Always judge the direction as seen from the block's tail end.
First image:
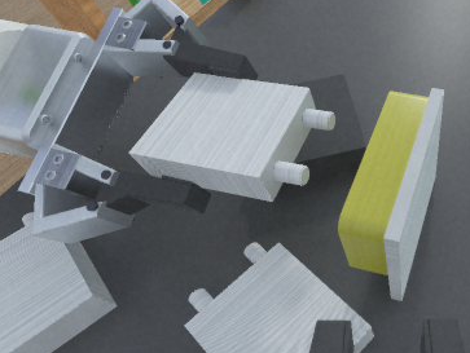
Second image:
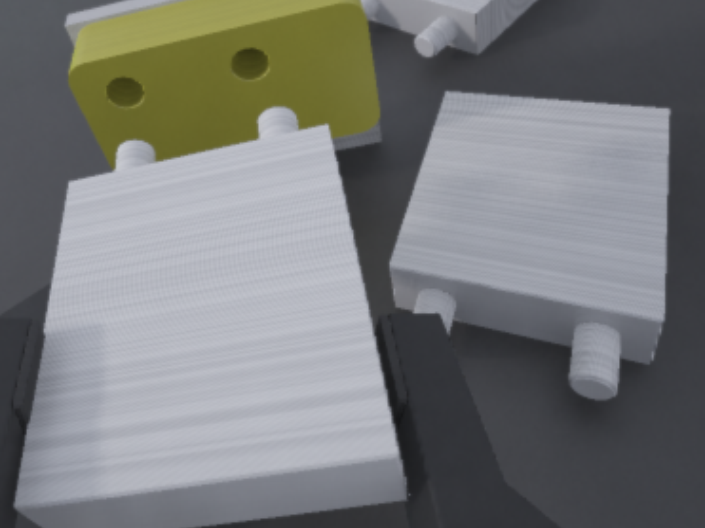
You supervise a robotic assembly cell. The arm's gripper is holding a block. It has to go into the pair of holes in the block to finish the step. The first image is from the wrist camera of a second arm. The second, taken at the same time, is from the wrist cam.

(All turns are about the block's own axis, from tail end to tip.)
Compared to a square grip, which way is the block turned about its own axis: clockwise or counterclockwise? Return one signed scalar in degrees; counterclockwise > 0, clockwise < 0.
16
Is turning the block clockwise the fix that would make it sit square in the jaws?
Yes
